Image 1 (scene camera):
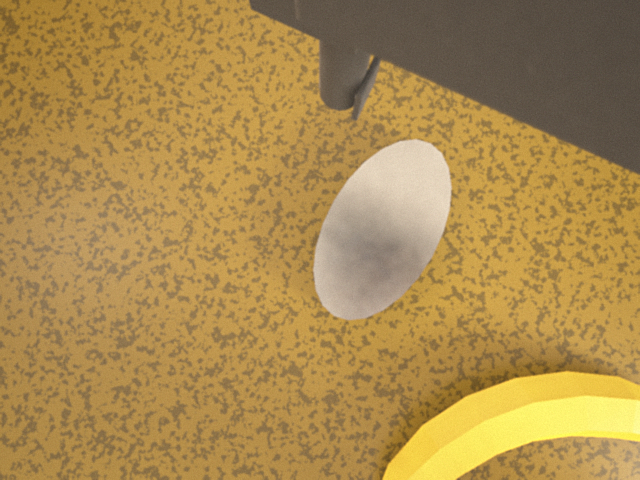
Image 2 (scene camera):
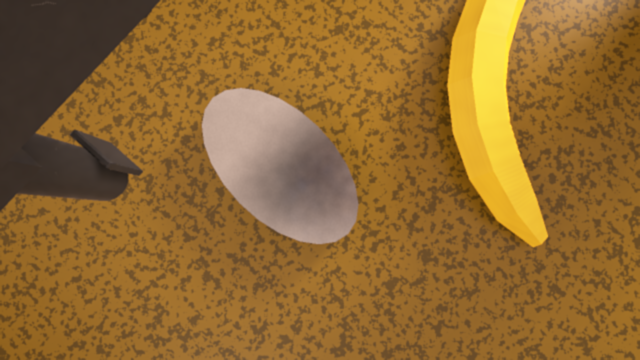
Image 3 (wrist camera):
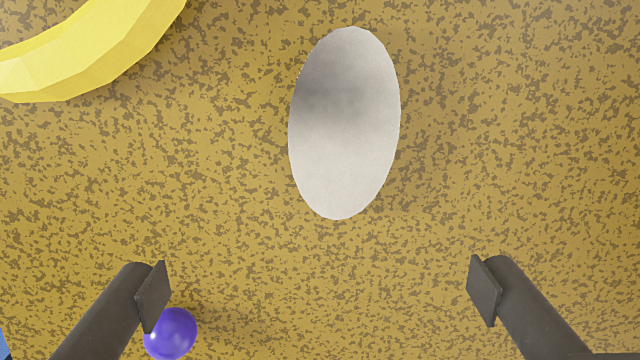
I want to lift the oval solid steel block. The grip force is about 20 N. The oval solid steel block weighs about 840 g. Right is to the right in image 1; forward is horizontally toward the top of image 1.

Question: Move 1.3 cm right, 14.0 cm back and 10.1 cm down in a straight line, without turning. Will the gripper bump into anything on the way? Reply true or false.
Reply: false
